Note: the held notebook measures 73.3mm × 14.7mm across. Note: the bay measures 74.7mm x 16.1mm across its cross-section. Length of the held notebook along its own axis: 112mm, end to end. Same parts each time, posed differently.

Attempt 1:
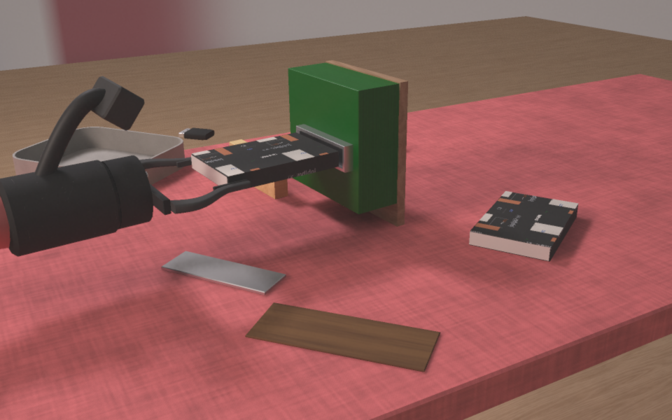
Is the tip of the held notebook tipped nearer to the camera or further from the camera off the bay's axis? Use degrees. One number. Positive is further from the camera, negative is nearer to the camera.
0
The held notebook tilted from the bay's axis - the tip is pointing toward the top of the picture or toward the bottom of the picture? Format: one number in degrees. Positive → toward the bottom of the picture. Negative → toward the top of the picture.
0
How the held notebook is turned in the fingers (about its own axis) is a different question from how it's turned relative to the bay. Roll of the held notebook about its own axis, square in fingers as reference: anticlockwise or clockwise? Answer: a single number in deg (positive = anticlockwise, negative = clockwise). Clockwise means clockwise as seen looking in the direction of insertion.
0
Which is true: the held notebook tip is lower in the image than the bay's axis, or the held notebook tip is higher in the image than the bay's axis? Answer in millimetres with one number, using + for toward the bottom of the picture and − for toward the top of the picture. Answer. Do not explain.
0
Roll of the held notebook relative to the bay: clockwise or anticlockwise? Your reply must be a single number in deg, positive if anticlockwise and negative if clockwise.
0
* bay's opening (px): (319, 148)

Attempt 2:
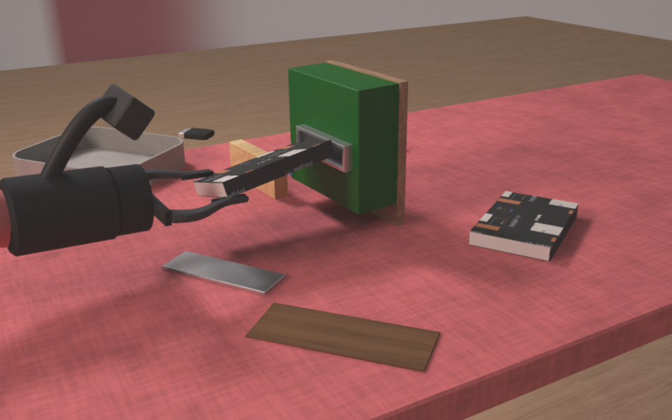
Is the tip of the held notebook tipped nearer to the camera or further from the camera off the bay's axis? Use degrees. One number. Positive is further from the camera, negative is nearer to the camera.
-2
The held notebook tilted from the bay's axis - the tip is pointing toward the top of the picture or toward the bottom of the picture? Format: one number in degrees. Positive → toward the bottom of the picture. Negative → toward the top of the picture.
-8
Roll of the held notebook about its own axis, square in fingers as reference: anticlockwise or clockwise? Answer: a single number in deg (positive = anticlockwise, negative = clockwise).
19
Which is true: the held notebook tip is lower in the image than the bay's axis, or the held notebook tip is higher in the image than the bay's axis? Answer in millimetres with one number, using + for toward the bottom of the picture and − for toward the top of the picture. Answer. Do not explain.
-1
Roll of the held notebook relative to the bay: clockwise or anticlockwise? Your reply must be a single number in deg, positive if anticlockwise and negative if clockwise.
17
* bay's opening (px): (319, 148)

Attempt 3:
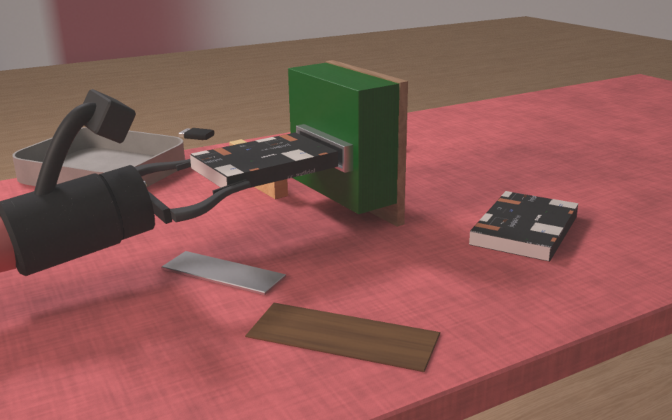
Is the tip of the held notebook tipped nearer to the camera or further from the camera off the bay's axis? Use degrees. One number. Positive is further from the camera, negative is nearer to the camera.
0
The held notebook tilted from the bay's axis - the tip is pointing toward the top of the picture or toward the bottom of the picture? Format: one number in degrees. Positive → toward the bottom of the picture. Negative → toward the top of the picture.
0
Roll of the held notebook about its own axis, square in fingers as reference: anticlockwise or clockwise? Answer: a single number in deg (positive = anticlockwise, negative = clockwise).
0
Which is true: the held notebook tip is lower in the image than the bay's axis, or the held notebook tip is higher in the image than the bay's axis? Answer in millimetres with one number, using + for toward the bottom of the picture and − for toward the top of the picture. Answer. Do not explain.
0
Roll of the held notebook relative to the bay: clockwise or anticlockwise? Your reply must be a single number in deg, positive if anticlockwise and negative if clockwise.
0
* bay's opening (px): (319, 148)

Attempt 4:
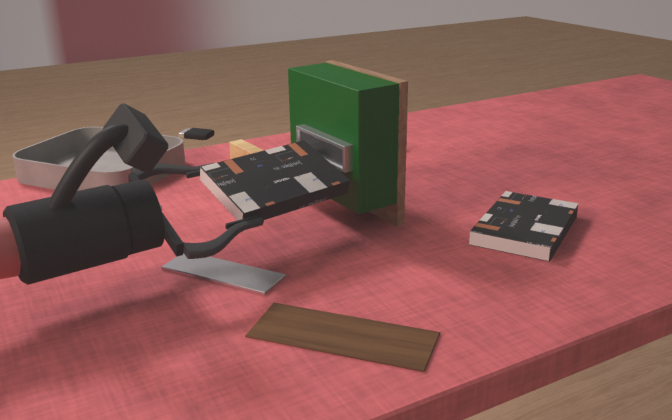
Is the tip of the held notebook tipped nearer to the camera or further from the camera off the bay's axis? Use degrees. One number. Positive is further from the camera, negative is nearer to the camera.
3
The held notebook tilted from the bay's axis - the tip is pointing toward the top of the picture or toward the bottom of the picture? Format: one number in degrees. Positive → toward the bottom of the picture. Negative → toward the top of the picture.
-2
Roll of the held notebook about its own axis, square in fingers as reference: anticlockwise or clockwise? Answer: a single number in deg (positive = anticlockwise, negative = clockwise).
0
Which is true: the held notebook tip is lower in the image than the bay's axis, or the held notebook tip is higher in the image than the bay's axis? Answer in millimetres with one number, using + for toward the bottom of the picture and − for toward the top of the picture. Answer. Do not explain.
18
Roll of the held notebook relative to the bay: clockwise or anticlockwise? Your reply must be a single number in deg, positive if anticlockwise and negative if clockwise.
-17
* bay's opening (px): (319, 148)

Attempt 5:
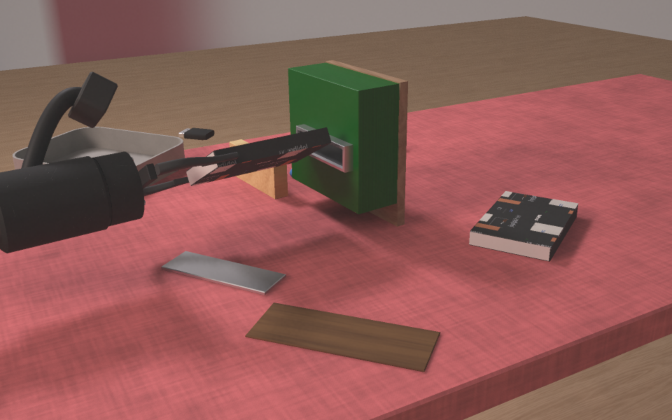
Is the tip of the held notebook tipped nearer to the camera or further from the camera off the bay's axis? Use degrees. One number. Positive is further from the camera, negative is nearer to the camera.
0
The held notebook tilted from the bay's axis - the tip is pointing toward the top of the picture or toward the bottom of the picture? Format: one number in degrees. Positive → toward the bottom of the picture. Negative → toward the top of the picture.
0
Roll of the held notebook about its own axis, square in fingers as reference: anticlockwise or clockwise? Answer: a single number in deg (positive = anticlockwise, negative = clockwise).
1
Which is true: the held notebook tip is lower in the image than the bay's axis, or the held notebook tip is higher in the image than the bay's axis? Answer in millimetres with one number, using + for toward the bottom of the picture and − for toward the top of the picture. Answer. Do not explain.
-4
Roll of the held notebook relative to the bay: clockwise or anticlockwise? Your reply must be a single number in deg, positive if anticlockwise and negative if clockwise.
30
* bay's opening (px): (319, 148)

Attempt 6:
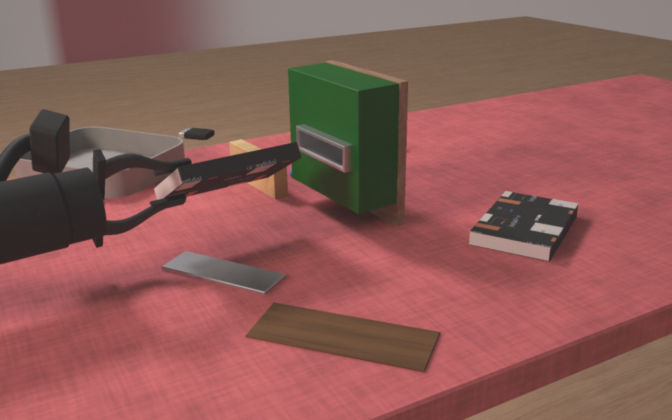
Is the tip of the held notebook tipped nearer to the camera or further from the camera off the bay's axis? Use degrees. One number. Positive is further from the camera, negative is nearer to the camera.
0
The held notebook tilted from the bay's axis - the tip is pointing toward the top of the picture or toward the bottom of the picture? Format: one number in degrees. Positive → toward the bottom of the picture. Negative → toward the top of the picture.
0
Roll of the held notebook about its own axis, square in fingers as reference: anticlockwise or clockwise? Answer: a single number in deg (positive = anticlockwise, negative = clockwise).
-32
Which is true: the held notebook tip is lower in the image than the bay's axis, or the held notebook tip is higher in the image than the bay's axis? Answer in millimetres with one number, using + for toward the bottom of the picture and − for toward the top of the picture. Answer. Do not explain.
4
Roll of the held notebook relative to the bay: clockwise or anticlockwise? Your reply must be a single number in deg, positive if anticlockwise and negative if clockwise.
31
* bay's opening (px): (319, 148)

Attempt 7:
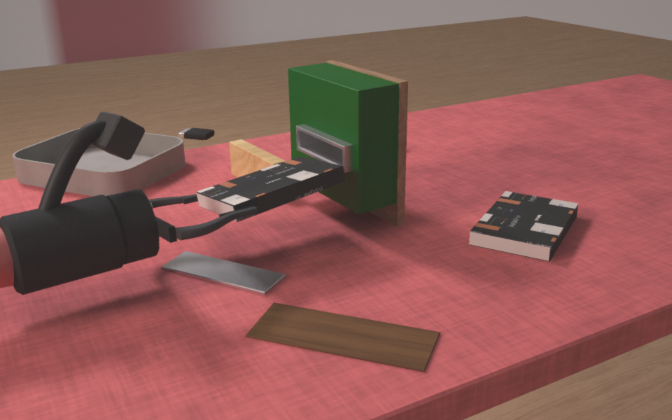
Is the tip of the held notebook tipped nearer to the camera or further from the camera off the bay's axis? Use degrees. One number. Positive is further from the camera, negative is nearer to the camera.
0
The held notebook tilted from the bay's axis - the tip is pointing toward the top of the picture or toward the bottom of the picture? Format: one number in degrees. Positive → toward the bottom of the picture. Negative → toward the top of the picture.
-6
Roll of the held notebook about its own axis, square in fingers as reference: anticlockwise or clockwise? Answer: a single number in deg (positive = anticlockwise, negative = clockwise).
0
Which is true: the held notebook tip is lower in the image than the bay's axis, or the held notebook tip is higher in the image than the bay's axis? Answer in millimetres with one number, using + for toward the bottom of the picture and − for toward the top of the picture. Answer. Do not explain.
19
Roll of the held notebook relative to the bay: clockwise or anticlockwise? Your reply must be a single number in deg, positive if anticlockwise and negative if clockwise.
8
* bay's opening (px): (319, 148)
